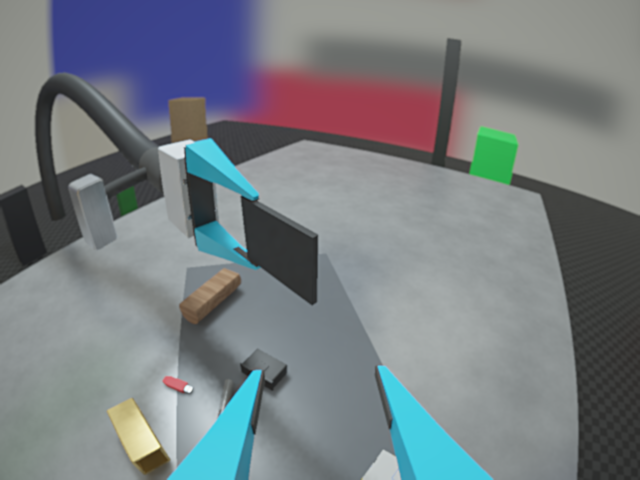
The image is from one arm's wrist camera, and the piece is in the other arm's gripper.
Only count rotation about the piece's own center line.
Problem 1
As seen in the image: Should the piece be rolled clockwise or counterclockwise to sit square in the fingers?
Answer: clockwise

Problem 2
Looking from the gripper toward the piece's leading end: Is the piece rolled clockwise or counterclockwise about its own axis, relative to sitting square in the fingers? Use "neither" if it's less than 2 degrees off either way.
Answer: clockwise

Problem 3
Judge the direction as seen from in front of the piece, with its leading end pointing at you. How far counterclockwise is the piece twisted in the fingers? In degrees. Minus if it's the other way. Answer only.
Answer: 3
